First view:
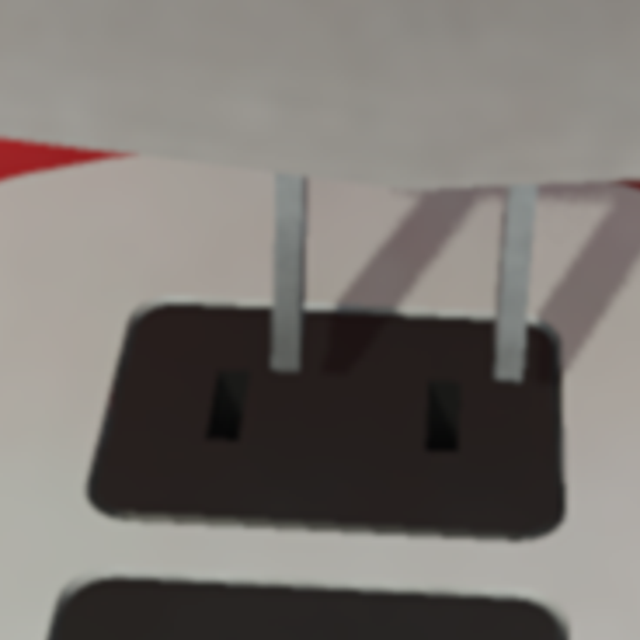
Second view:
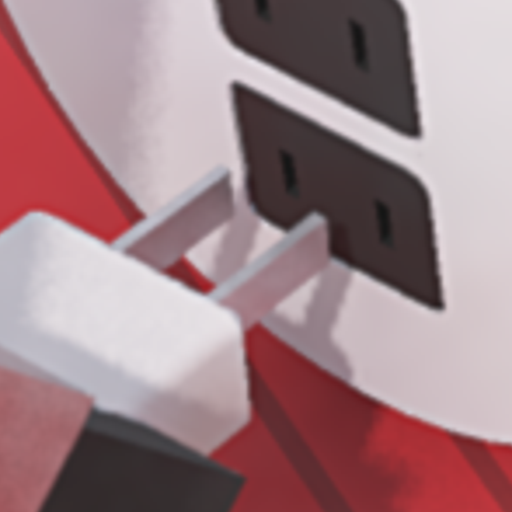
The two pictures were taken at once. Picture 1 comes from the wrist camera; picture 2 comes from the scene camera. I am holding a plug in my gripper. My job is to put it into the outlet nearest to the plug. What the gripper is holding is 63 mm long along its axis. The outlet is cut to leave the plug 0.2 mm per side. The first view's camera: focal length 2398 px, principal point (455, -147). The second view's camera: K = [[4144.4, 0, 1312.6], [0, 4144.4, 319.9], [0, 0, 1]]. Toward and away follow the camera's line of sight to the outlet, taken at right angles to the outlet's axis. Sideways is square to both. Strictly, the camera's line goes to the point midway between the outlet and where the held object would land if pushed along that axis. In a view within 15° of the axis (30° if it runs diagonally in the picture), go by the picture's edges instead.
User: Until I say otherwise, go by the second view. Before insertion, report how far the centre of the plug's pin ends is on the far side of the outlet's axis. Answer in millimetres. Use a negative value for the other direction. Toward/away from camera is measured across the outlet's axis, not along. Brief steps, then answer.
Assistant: The second view: tip at (276, 212), outlet at (336, 199)
The first view: tip at (398, 343), outlet at (335, 410)
Let g be the gap along the axis, d the offset away from the second view's camera, and s the offset downward in the second view
s ≈ -3.0 mm
In the second view it looks 5.4 mm out along the axis: 0.87 g + 0.49 d = 5.4
In the first view it looks 3.5 mm across the axis (right is positive): 0.63 d - 0.78 s = 3.5
Solving: g = 5.2 mm, d = 1.8 mm
=> 1.8
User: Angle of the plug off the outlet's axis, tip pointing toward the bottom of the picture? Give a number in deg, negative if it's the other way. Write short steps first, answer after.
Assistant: Tip at (276, 212)
30 mm back along its center line: (70, 370)
If it were straight, that would be at (74, 389)
The difference has a component of 17.9 px toward the top of the picture
At about 10.27 px/mm, that's 17.9 / 10.27 = 1.7 mm
Its tail end leans asin(1.7 / 30) = 3° that way, so its tip points toward the bottom of the picture
=> 3
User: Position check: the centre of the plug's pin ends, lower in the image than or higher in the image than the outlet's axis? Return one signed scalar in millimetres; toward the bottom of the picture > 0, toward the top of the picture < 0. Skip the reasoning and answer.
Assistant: -3.0
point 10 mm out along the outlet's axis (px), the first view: (340, 267)
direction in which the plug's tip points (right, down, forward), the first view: [-0.05, 0.87, 0.49]
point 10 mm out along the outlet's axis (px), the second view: (272, 256)
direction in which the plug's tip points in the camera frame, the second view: [0.51, -0.54, 0.67]
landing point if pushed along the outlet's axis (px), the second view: (310, 183)
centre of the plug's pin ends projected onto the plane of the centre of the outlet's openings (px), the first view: (395, 416)
